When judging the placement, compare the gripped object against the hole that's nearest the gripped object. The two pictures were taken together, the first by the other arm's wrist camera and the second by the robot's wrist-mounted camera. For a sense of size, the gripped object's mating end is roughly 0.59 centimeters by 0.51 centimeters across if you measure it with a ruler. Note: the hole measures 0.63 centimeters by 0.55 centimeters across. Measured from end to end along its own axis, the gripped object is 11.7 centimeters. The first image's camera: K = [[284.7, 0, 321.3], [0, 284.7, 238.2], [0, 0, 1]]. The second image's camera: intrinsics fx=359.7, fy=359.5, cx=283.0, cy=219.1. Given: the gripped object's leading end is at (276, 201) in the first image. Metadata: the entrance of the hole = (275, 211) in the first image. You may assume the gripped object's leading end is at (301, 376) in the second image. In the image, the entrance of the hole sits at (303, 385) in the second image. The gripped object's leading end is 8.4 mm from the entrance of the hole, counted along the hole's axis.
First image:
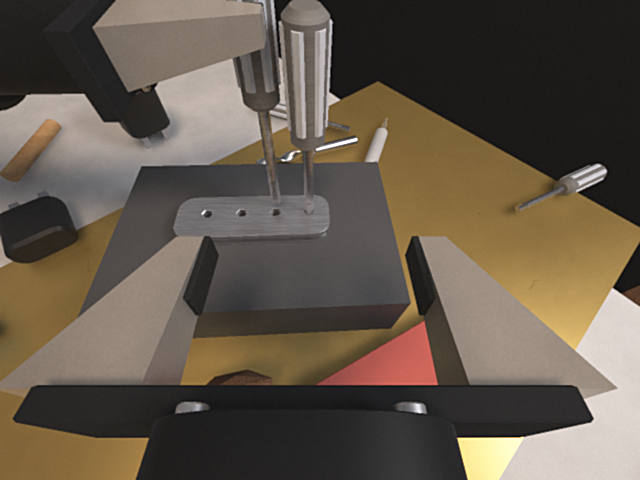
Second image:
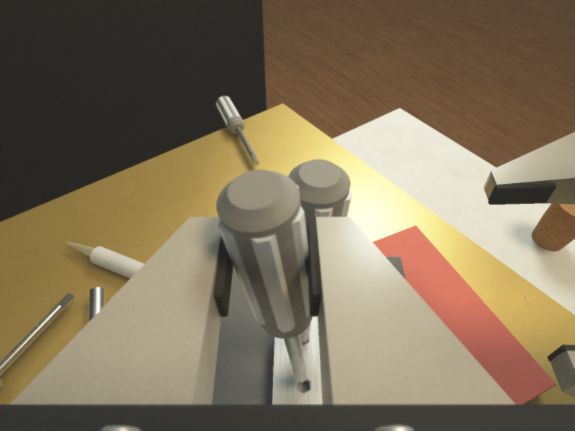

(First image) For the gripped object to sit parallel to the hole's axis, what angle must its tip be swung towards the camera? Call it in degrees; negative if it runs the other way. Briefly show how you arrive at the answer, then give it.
Tip at (276, 201)
50 mm back along its center line: (265, 127)
If it were straight, that would be at (265, 134)
The difference has a component of 7.2 px away from the camera
At about 1.26 px/mm, that's 7.2 / 1.26 = 5.7 mm
Its rear end leans asin(5.7 / 50) = 7° that way, so its tip points towards the camera
Answer: -7
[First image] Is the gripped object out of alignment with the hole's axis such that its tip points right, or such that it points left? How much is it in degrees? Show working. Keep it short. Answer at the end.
Tip at (276, 201)
50 mm back along its center line: (265, 127)
If it were straight, that would be at (265, 134)
The difference has a component of 1.6 px right
At about 2.04 px/mm, that's 1.6 / 2.04 = 0.8 mm
Its rear end leans asin(0.8 / 50) = 1° that way, so its tip points left
Answer: Left, 1°
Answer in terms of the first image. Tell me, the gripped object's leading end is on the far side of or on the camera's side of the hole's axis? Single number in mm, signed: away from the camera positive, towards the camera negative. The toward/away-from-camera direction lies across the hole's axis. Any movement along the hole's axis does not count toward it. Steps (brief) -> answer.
The first image: tip at (276, 201), hole at (275, 211)
The second image: tip at (301, 376), hole at (303, 385)
Let g be the gap along the axis, d the offset away from the first image's camera, and s the offset to the right in the first image
s ≈ 1.5 mm
In the first image it looks 6.1 mm out along the axis: 0.64 g + 0.77 d = 6.1
In the second image it looks -1.5 mm across the axis (right is positive): -0.95 d - 0.32 s = -1.5
Solving: g = 8.2 mm, d = 1.1 mm
Answer: +1.1
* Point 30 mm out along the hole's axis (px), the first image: (269, 178)
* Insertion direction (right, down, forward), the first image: [-0.02, 0.55, 0.83]
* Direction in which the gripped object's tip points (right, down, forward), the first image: [-0.02, 0.64, 0.76]
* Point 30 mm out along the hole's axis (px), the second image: (306, 362)
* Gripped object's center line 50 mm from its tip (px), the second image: (290, 329)
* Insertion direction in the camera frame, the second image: [0.00, 0.65, 0.76]
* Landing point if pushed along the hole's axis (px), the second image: (300, 381)
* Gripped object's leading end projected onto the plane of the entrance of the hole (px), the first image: (277, 210)
